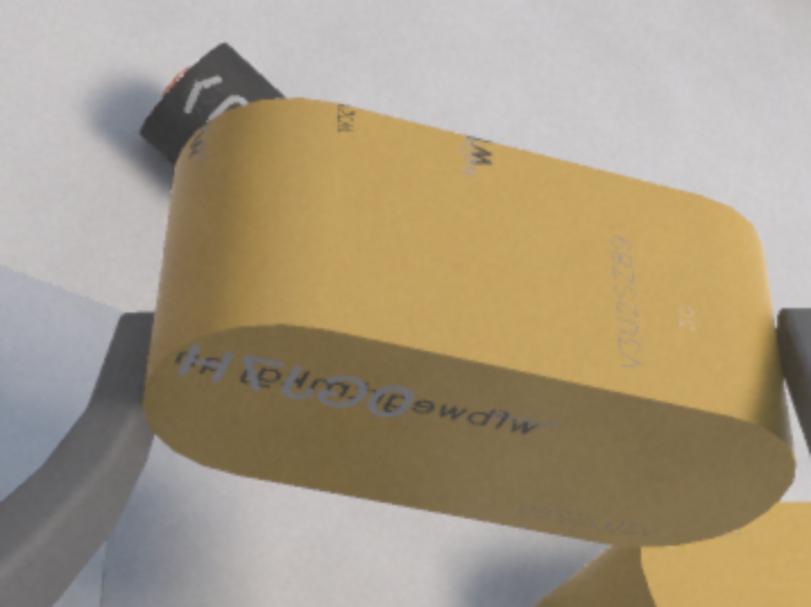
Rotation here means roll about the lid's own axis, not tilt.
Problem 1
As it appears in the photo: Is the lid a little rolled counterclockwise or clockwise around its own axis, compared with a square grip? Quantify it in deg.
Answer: Clockwise, 22 degrees

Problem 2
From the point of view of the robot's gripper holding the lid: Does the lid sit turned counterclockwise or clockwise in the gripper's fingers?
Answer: Clockwise

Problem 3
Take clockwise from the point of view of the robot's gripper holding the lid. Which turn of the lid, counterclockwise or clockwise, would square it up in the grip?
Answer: Counterclockwise

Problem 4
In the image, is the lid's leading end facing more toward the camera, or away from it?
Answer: Away

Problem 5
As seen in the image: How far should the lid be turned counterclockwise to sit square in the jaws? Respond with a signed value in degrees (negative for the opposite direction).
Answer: 22
